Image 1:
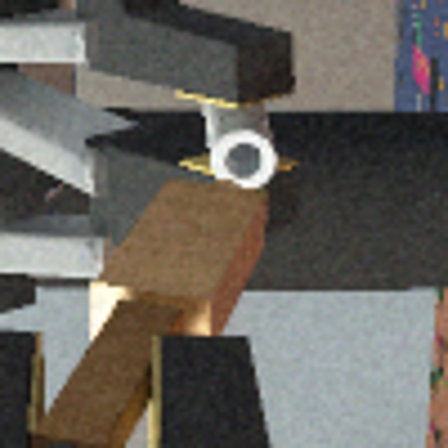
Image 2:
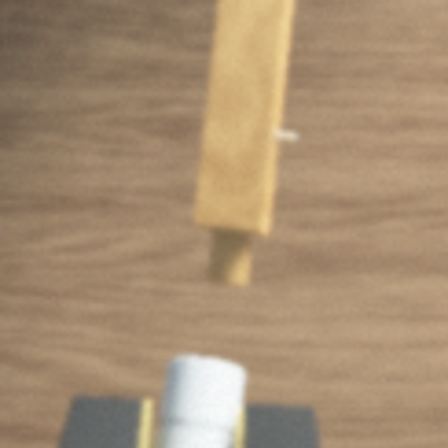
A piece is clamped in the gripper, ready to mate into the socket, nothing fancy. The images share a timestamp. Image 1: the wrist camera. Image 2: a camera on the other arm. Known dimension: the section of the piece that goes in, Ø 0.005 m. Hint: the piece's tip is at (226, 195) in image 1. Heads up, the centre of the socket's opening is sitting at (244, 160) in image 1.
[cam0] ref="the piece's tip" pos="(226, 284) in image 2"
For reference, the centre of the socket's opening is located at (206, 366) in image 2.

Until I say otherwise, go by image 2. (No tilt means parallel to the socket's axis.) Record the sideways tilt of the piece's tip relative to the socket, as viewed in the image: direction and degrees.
Right, 2°
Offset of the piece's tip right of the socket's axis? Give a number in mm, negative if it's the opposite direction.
1
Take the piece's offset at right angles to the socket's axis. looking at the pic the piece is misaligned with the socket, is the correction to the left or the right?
to the left
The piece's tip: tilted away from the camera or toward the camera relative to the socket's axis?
away
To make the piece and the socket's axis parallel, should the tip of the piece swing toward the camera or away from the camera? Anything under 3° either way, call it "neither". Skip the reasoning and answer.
toward
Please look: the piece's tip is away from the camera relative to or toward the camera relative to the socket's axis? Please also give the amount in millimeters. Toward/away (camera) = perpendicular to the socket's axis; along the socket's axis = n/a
3 mm toward
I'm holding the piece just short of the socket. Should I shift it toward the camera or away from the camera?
I should shift it away from the camera.
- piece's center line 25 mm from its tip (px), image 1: (183, 267)
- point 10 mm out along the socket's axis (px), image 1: (250, 187)
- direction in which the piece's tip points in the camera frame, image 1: [0.23, -0.22, 0.95]
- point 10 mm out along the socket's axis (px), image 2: (218, 289)
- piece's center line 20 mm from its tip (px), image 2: (244, 123)
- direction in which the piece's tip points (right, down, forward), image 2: [-0.11, 0.98, -0.16]
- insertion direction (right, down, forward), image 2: [-0.14, 0.90, -0.42]
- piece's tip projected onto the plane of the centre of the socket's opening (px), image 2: (215, 362)
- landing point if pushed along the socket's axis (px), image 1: (222, 168)
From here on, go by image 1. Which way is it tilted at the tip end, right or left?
right
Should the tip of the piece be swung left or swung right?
It should be swung left.
